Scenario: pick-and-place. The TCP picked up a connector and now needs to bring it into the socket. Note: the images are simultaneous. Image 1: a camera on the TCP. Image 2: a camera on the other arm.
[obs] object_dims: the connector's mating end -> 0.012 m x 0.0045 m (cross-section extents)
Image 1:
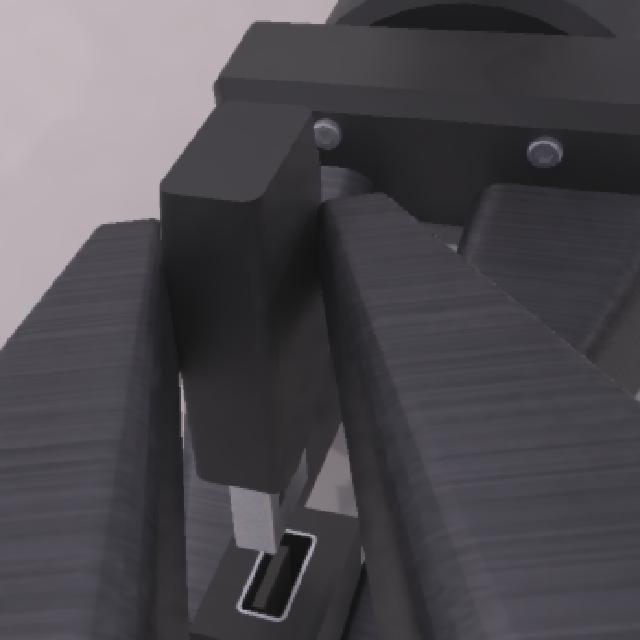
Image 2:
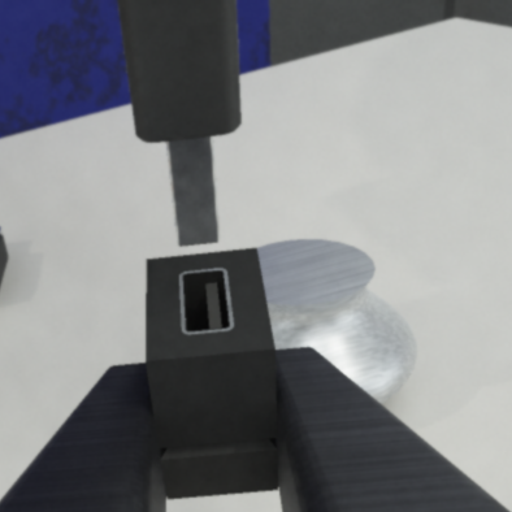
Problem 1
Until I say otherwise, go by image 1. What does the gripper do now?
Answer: It's lined up and straight, so slide it straight in.
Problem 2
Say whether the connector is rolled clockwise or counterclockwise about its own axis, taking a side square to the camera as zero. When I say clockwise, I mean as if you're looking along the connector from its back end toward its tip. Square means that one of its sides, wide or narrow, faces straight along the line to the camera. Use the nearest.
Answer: clockwise
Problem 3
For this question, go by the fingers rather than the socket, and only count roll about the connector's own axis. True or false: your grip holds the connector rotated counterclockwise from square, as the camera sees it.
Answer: False
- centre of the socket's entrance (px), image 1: (277, 572)
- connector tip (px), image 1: (272, 511)
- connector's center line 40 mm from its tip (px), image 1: (242, 200)
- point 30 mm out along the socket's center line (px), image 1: (257, 377)
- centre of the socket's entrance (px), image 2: (205, 300)
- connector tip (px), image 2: (196, 218)
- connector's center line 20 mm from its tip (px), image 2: (178, 15)
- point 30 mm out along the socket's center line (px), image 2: (181, 20)
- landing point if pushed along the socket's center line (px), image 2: (203, 300)
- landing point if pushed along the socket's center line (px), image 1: (279, 573)
